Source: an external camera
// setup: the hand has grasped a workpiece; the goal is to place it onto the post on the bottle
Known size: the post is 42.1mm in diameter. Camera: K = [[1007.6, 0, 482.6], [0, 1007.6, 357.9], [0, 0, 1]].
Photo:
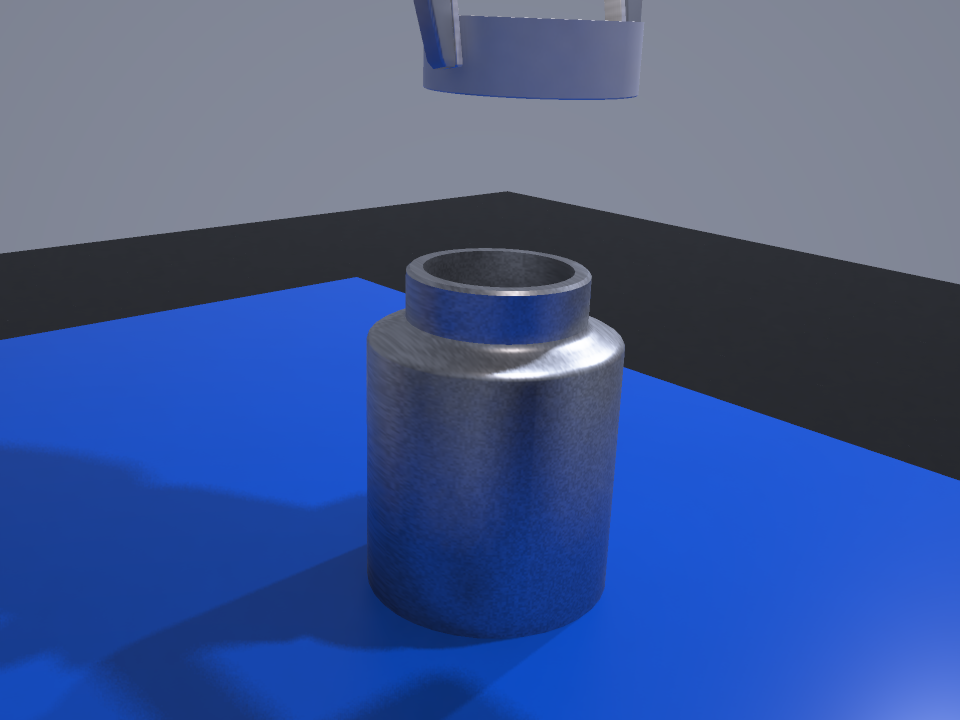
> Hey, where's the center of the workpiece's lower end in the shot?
(530, 90)
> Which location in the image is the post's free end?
(498, 267)
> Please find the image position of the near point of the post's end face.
(496, 290)
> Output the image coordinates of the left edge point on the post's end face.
(410, 264)
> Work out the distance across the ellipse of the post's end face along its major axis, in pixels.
178
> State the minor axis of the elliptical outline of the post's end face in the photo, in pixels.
42
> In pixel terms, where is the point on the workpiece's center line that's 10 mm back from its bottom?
(532, 41)
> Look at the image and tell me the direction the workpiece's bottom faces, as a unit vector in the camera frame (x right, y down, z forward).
[-0.04, 0.95, 0.32]
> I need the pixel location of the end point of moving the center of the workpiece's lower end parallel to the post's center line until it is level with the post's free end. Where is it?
(521, 271)
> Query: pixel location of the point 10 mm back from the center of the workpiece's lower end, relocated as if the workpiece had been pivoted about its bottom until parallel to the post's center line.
(532, 41)
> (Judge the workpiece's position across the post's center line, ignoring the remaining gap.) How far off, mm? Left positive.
-5 mm
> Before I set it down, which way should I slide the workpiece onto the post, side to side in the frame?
Left
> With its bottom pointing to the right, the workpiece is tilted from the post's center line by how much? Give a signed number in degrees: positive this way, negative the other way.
0
